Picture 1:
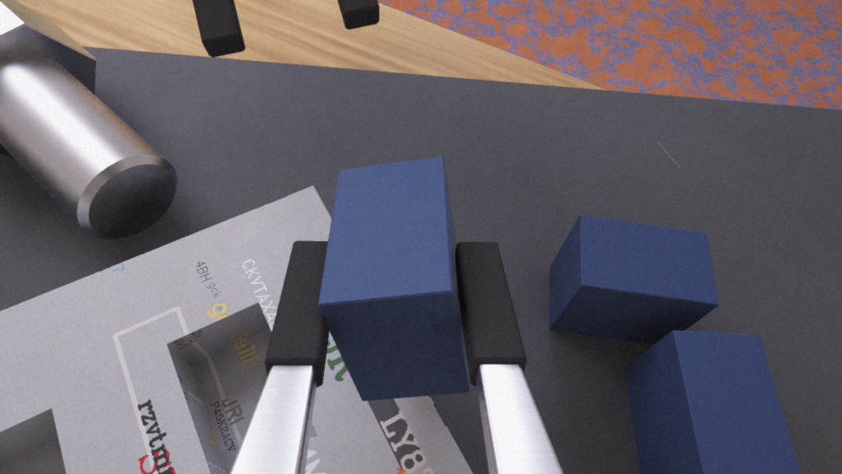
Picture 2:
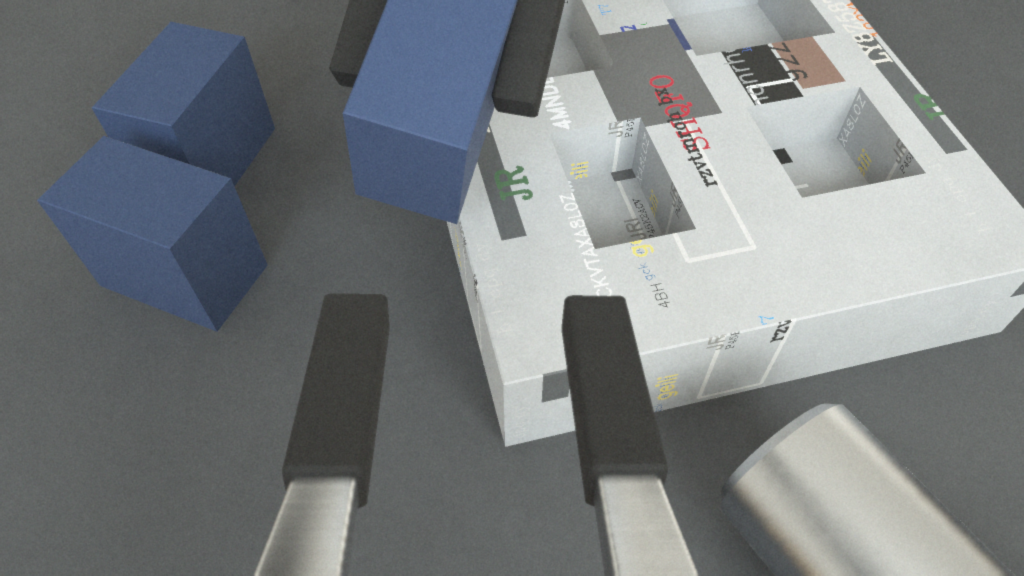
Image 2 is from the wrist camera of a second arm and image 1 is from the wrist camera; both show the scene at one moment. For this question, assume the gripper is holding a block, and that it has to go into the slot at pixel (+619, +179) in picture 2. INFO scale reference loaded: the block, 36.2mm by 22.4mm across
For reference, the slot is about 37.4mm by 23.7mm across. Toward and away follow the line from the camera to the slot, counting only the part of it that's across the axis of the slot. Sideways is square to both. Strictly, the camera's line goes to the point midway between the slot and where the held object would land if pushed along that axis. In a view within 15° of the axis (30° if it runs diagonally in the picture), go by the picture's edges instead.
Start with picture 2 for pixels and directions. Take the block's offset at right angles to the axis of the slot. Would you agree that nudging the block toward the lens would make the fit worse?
Yes
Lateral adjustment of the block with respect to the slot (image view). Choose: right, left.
Right
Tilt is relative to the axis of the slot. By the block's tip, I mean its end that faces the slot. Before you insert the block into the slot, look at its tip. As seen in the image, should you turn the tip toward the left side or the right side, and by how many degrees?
The right side, 8 degrees
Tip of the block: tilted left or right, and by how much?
Left by 8°
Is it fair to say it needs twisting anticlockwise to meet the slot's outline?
Yes
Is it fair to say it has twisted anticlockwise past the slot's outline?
No
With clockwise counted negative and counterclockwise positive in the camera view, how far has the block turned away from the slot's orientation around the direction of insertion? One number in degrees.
-28°
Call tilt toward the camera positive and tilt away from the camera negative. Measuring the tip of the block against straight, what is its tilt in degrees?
-17°
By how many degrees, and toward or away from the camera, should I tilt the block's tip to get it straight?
17 degrees, toward the camera.
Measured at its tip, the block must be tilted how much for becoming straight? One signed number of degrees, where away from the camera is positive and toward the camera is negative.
-17°
